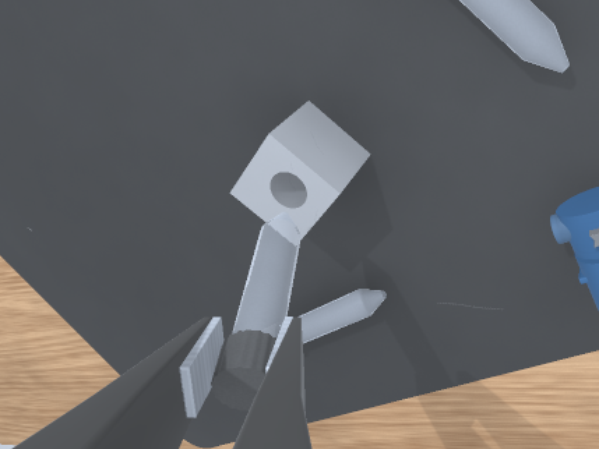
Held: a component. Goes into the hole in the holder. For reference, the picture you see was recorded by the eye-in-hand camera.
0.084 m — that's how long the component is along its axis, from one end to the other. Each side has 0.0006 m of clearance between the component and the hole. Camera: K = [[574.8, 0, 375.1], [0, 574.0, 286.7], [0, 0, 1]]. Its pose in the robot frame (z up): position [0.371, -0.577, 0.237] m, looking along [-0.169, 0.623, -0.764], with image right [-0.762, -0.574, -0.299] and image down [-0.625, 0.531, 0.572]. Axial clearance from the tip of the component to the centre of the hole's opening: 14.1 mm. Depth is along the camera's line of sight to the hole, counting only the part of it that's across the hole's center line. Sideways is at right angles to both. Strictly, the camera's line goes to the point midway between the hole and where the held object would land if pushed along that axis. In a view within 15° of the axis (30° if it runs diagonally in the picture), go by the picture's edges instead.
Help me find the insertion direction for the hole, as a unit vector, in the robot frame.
[0.00, 0.00, -1.00]

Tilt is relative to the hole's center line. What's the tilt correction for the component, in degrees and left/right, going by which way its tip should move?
15° right

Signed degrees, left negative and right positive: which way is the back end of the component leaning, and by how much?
+15°

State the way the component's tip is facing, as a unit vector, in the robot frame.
[0.27, 0.13, -0.95]

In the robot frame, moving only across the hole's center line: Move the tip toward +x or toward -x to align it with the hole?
+x

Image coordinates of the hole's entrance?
[288, 190]

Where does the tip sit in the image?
[284, 216]

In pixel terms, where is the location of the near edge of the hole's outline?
[299, 178]

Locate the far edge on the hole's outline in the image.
[278, 202]

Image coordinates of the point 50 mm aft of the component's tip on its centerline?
[264, 305]

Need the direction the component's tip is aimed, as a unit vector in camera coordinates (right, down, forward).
[0.00, -0.64, 0.76]

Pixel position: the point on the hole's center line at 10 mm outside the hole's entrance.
[277, 202]

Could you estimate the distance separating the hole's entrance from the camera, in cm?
23.1 cm

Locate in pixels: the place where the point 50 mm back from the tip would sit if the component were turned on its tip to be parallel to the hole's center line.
[217, 293]

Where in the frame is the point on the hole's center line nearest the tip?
[272, 207]

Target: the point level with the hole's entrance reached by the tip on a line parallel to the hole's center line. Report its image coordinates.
[299, 199]
